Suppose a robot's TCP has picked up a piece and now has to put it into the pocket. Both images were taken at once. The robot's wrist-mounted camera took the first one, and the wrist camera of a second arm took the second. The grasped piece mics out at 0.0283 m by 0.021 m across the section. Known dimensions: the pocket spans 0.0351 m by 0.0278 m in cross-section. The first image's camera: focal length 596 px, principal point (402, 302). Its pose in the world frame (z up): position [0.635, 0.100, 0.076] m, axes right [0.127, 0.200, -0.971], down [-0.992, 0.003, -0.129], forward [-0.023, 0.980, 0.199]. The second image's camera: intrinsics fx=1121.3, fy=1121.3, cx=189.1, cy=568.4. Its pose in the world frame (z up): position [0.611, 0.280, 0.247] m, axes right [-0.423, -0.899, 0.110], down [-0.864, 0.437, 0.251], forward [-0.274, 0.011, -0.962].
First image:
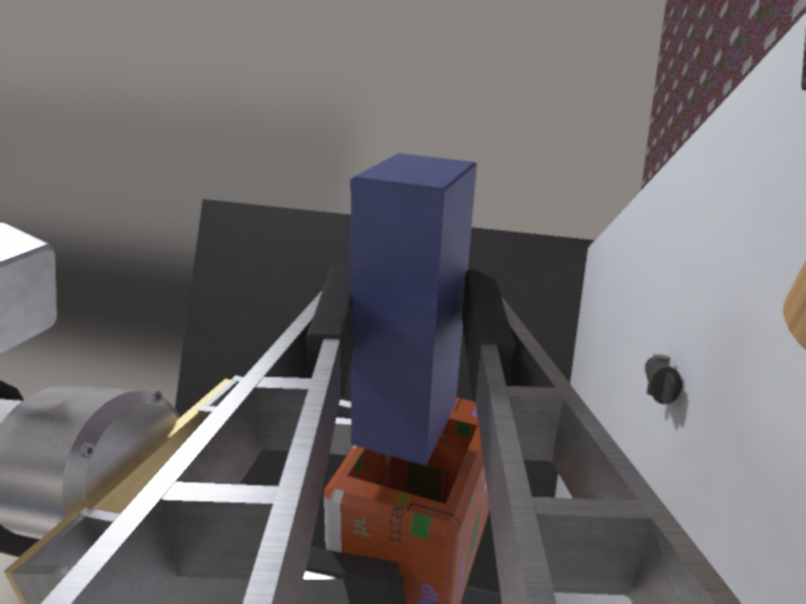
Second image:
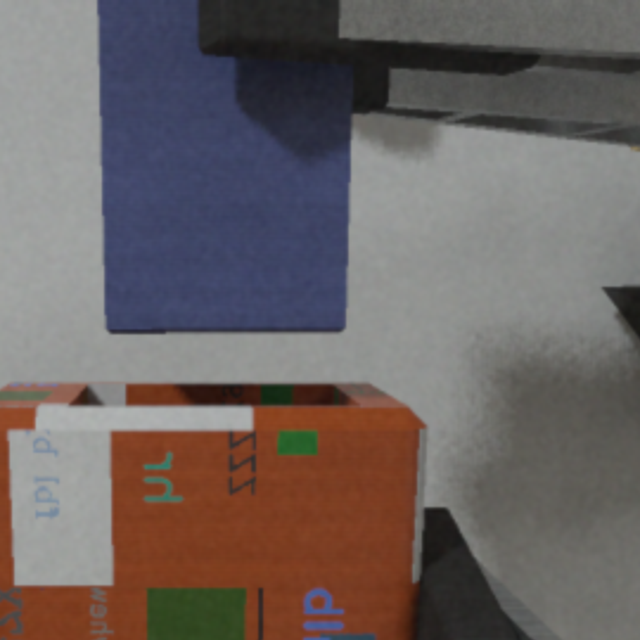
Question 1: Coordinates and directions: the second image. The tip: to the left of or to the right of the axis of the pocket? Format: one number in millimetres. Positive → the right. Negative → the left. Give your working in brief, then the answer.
Tip at (223, 329), pocket at (212, 394)
Gap along the axis ≈ 8.4 mm
Pushed straight in, it lands at (222, 396)
Its miss has a component of 10.2 px to the right
Scale that way ≈ 7.71 px/mm
Offset = 10.2 / 7.71 = 1.3 mm
=> 1.3
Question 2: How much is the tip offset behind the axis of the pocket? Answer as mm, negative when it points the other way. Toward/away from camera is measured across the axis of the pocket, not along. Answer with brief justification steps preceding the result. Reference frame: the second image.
The second image: tip at (223, 329), pocket at (212, 394)
The first image: tip at (405, 425), pocket at (416, 448)
Let g be the gap along the axis, d the offset away from the second image's camera, and s the offset to the right in the second image
s ≈ 1.3 mm
In the second image it looks 8.1 mm out along the axis: 1.0 g + 0.1 d = 8.1
In the first image it looks -3.3 mm across the axis (right is positive): 0.95 d - 0.31 s = -3.3
Solving: g = 8.4 mm, d = -3.0 mm
=> -3.0
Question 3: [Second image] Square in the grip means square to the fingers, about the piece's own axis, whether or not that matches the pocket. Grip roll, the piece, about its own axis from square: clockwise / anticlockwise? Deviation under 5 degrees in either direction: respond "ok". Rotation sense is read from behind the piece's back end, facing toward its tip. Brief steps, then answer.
Across its tip, its midline runs from (115, 330) to (330, 329)
Square in the fingers, that would run from (119, 331) to (320, 327)
So it's rolled about 18° clockwise
=> clockwise
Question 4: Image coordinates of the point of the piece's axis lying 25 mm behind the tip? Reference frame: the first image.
(409, 348)
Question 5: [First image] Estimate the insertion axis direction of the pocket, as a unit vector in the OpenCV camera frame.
[-0.03, 0.90, 0.44]
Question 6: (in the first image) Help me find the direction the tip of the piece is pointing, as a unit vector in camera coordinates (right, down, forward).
[-0.04, 0.90, 0.44]
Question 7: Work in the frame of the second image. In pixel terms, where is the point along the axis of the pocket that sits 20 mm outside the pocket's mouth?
(213, 235)
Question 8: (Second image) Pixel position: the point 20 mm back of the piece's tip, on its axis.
(223, 162)
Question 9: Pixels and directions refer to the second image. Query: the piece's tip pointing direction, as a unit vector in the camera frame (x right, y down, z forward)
[0.01, 0.97, 0.25]
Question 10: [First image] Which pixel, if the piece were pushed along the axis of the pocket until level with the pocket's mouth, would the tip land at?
(405, 448)
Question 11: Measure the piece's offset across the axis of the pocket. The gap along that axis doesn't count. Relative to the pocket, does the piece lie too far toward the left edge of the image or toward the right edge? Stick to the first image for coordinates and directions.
It lies too far toward the left edge.
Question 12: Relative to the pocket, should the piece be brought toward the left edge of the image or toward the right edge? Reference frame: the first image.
It should be brought toward the right edge.
